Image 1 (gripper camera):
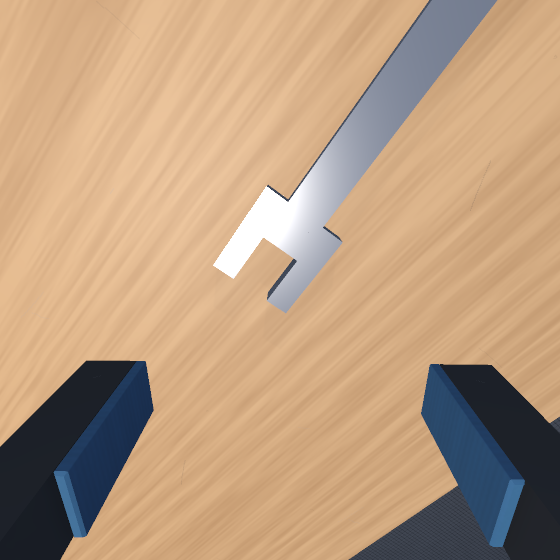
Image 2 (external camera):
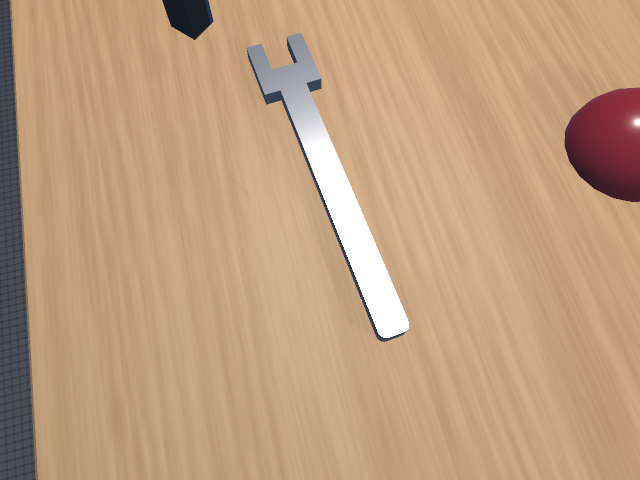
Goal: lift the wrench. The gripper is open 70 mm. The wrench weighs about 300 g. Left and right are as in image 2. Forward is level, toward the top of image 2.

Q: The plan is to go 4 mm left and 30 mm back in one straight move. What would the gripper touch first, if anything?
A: Nothing
